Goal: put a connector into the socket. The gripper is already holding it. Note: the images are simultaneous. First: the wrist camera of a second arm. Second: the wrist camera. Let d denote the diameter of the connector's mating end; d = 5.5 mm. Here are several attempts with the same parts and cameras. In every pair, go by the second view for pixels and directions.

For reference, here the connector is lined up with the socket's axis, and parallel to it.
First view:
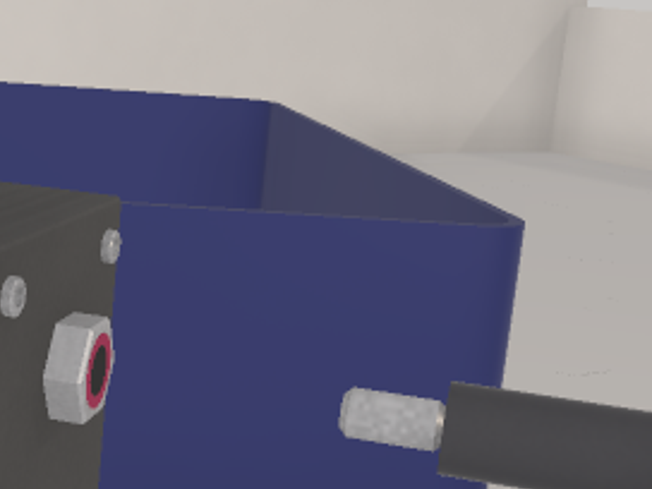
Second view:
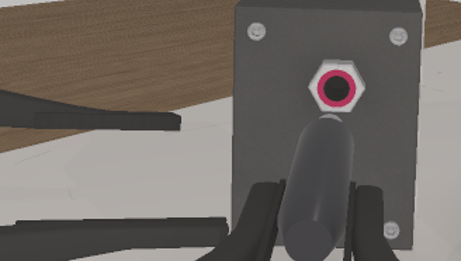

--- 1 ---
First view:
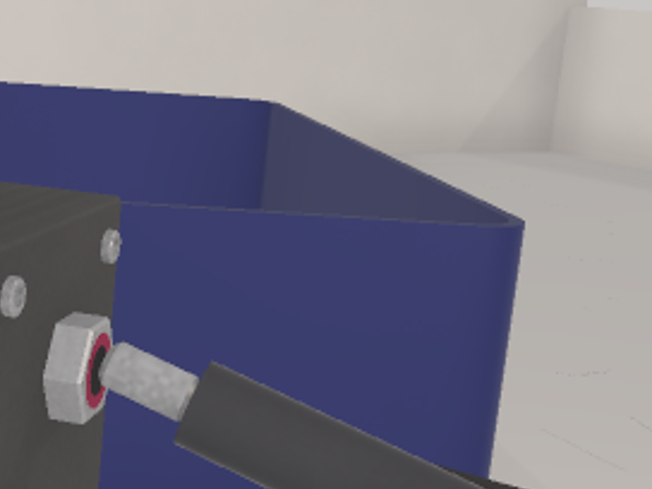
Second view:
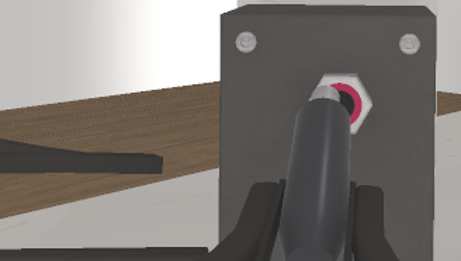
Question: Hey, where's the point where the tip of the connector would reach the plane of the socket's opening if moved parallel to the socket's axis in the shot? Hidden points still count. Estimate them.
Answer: (326, 94)
